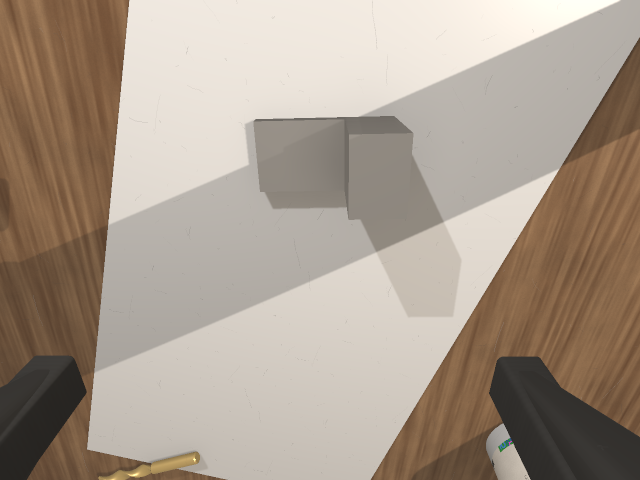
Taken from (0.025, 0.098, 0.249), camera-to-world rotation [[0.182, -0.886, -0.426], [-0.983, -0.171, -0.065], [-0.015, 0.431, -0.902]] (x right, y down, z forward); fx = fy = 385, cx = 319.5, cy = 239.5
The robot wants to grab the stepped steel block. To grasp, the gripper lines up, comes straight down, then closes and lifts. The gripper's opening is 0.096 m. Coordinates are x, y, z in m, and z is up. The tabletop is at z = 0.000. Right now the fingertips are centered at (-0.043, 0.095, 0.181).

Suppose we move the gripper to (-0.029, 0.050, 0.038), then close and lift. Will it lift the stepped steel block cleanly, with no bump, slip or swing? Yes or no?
Yes

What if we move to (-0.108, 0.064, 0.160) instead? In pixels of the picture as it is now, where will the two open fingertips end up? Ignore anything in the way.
(215, 477) and (482, 479)

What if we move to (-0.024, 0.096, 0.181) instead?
(68, 309) and (518, 309)

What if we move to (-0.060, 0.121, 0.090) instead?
(140, 246) and (346, 245)

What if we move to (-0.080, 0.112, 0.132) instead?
(116, 344) and (364, 344)

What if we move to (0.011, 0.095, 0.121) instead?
(176, 108) and (482, 104)

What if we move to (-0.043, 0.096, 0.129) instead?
(160, 265) and (429, 264)
